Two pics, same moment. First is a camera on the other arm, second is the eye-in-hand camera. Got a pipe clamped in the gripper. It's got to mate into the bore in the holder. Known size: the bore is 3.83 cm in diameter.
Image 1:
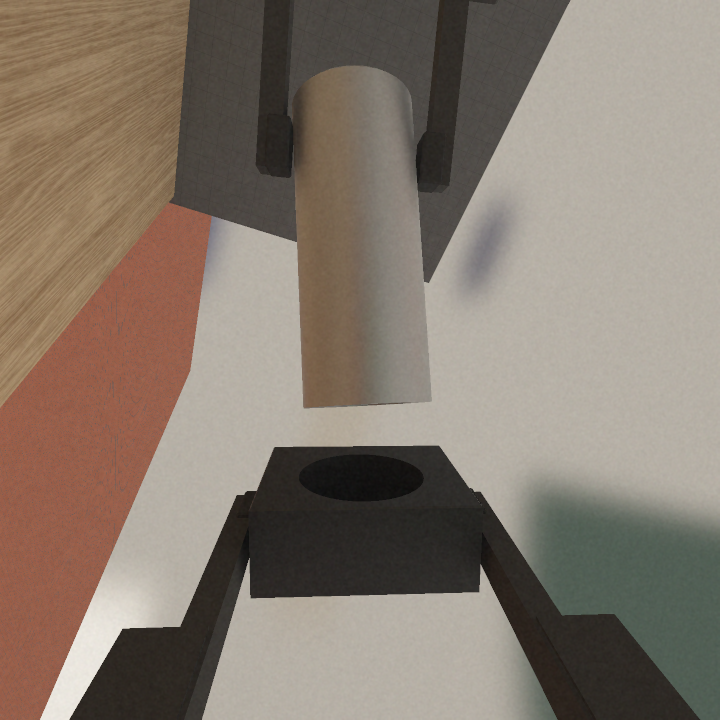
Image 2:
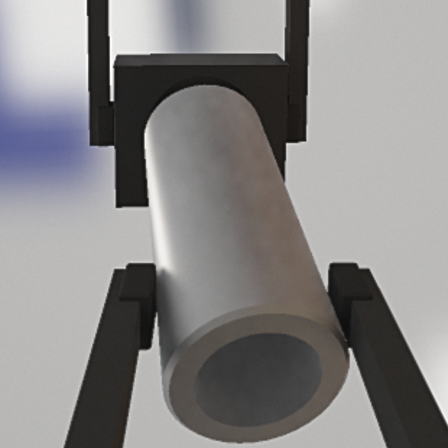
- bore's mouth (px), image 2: (202, 129)
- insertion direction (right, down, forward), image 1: [-0.01, 0.99, 0.13]
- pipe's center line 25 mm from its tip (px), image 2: (213, 182)
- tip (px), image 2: (203, 137)
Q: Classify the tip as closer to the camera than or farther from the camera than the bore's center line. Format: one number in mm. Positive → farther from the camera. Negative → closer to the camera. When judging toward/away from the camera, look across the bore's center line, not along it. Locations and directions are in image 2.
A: -3.9
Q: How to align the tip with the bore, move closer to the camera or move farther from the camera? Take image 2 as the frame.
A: farther
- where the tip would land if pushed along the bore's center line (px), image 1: (366, 479)
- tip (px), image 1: (367, 404)
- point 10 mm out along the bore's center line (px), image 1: (361, 443)
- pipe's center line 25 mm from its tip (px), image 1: (363, 321)
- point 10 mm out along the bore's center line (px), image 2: (204, 137)
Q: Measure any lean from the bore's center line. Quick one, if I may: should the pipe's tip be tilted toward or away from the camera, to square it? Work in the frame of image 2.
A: Away
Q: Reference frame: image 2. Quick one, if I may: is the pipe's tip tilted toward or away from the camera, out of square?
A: Toward
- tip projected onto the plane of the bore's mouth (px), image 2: (198, 119)
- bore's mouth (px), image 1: (361, 474)
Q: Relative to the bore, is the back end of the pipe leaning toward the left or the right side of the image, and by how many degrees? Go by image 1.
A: Toward the left side, 4 degrees
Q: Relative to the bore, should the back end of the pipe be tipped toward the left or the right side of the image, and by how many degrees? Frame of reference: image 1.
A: Toward the right side, 4 degrees
